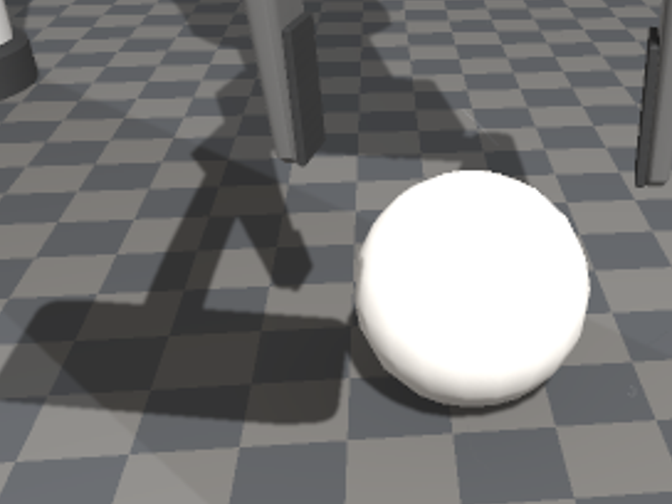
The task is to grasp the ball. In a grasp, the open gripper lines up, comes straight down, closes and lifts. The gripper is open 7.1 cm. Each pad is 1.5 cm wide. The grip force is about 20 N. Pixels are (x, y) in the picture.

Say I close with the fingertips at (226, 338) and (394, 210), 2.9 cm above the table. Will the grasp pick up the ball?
No.
